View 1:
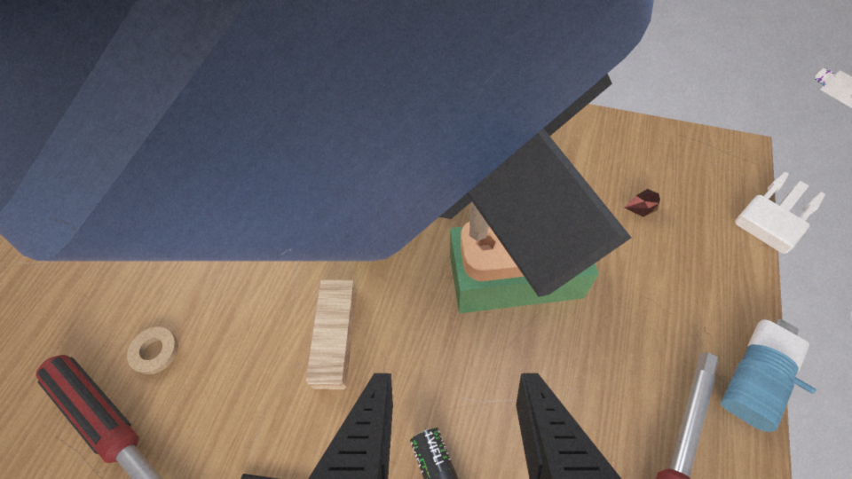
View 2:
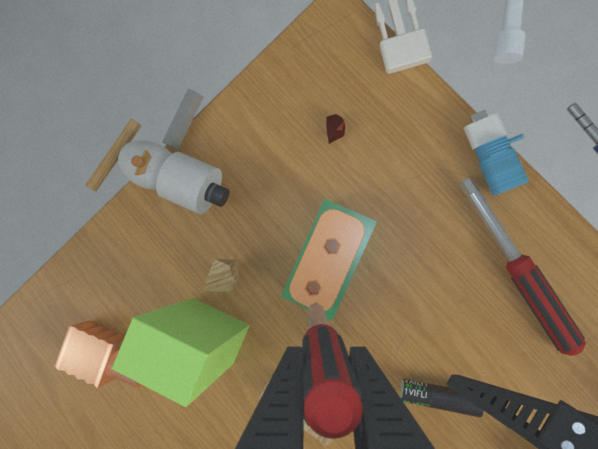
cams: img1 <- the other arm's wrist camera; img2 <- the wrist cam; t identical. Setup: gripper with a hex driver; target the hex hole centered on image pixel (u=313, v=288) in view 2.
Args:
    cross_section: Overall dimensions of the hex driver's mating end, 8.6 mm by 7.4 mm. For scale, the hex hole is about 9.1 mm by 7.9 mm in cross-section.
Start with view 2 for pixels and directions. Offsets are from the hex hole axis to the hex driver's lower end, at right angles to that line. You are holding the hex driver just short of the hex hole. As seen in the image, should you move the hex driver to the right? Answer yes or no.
No
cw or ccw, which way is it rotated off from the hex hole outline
ccw
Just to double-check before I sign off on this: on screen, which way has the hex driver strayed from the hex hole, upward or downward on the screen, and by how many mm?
Downward, 9 mm
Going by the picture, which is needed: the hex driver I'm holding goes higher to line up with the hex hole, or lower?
higher
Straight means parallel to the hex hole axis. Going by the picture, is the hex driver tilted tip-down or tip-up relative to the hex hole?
tip-up
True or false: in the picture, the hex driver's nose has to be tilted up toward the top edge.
False
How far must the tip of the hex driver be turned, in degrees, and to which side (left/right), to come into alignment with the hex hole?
9 degrees, right
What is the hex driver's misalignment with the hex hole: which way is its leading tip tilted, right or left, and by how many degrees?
Left, 9 degrees
